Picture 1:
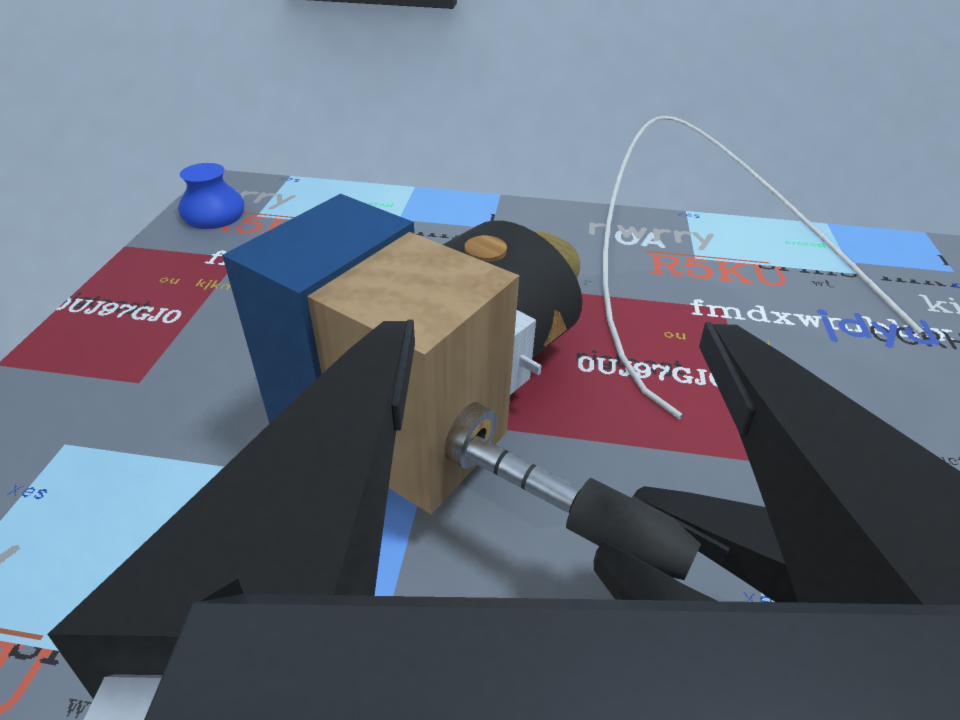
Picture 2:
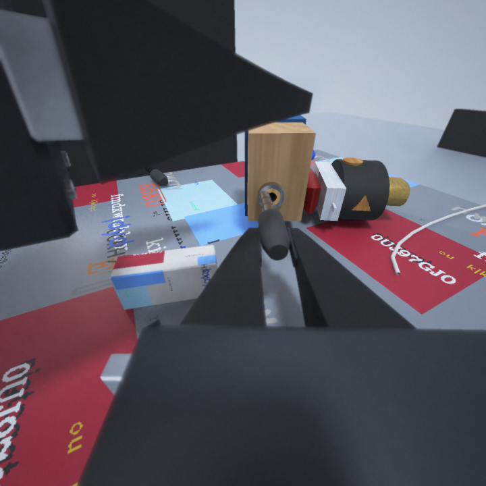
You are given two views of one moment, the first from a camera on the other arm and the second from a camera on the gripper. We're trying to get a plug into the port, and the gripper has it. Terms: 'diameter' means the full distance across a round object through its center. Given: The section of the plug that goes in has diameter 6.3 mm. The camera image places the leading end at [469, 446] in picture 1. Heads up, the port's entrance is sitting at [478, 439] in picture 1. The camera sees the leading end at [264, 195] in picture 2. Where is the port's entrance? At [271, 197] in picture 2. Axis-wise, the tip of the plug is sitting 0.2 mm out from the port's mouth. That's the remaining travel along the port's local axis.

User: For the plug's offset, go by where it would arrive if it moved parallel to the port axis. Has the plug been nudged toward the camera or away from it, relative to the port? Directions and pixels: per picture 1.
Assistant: Toward it
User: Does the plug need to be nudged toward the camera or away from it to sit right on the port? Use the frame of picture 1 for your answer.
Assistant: Away from it
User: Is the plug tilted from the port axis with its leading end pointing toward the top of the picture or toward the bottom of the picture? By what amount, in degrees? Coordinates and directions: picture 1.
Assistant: down, 1°
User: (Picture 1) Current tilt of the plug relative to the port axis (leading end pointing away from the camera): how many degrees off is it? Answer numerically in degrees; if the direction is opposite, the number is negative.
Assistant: -1
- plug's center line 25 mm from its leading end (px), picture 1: [559, 493]
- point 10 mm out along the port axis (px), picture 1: [512, 457]
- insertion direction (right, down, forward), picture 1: [-0.82, -0.39, 0.42]
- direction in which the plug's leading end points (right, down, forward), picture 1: [-0.83, -0.38, 0.41]
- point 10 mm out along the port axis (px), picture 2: [273, 204]
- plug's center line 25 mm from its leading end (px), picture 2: [269, 215]
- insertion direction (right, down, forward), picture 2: [0.00, -0.59, 0.81]
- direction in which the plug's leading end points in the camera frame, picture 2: [-0.02, -0.59, 0.81]
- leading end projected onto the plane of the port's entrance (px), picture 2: [264, 194]
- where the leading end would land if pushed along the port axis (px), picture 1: [469, 445]
